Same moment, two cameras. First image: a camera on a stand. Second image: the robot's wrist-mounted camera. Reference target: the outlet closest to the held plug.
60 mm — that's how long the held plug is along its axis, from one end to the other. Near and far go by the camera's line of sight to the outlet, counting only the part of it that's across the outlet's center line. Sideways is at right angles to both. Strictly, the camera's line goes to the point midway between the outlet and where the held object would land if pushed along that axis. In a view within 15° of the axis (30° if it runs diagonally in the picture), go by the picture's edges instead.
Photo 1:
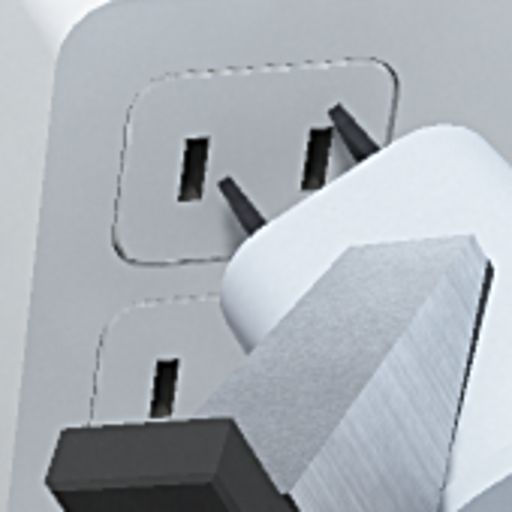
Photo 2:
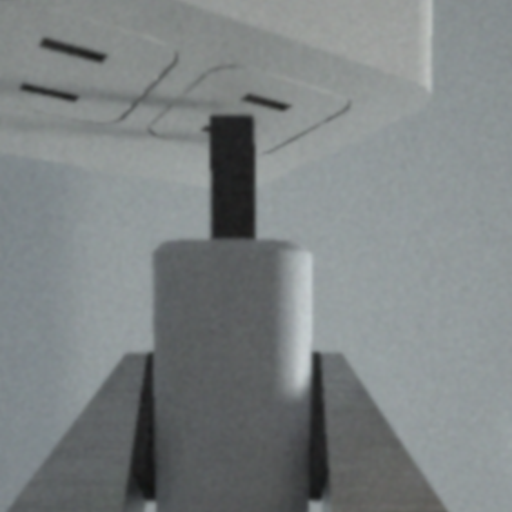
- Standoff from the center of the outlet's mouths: 0.6 mm
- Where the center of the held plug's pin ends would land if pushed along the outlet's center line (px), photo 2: [234, 126]
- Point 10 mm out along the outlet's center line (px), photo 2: [244, 186]
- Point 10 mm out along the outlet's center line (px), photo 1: [292, 219]
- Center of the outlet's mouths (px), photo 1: [255, 164]
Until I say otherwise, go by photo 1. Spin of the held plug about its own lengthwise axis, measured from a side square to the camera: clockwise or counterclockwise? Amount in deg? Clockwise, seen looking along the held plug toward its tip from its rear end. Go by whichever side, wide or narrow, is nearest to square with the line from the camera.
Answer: Clockwise, 8°
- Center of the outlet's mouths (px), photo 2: [243, 118]
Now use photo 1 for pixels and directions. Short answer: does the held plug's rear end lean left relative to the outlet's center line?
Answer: No
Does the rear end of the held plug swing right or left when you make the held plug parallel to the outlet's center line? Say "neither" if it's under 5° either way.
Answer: neither
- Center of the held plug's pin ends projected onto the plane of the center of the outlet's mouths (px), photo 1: [286, 160]
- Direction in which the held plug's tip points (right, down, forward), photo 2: [0.00, -0.99, -0.10]
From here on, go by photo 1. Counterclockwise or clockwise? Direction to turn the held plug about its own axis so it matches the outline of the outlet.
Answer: Clockwise
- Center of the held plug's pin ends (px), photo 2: [234, 129]
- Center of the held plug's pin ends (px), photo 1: [289, 163]
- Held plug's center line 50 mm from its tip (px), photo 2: [235, 451]
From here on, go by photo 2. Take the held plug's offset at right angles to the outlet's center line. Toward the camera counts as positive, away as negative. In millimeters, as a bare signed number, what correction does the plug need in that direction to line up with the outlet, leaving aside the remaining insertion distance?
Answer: 2.9
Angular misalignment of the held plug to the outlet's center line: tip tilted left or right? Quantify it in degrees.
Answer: 0°
